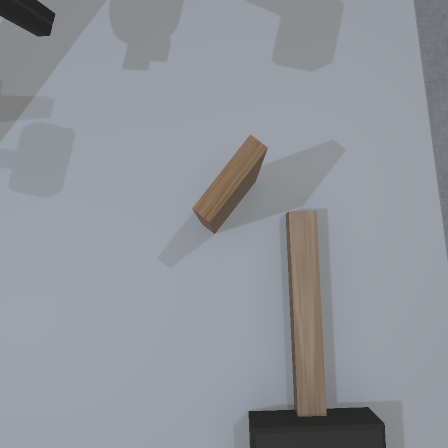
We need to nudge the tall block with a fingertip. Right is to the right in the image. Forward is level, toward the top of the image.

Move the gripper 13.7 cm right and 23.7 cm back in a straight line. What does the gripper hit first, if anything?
Nothing
